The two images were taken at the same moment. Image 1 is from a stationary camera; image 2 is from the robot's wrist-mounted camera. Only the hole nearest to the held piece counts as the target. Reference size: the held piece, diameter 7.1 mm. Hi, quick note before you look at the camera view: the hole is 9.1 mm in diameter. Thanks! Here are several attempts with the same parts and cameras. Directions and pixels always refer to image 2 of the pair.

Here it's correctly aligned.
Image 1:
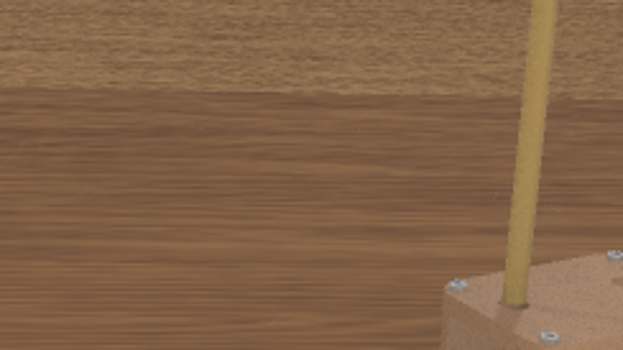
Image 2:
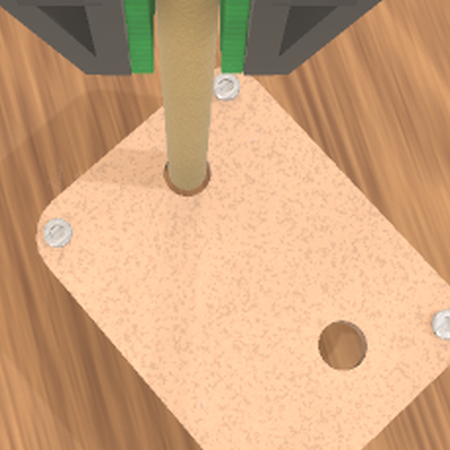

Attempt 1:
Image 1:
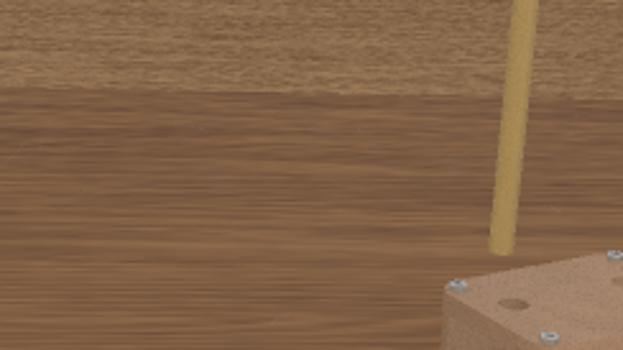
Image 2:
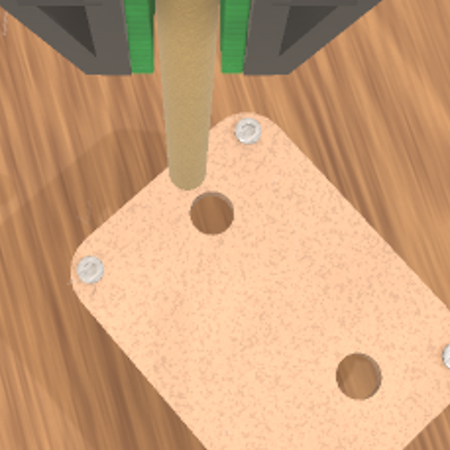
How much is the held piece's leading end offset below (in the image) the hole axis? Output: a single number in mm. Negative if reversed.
-5.2

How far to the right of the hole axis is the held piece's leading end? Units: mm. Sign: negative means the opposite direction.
-5.0

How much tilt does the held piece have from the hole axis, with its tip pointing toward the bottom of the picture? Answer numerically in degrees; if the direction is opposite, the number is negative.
0

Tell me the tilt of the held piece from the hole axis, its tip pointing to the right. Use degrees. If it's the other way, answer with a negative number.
0

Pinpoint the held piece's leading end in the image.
(187, 171)
